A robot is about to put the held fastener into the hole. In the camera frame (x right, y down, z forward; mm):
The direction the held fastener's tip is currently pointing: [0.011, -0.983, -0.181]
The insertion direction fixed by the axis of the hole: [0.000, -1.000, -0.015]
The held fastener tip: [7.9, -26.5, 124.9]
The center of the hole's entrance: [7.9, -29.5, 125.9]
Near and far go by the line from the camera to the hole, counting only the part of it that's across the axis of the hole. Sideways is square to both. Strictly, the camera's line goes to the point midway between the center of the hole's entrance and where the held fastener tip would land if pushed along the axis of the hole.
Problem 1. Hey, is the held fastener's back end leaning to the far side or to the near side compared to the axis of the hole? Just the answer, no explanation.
far side

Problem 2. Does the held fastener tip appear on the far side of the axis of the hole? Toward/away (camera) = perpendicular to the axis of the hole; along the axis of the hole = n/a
no

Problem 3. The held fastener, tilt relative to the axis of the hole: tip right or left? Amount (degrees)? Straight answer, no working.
1.2 deg right
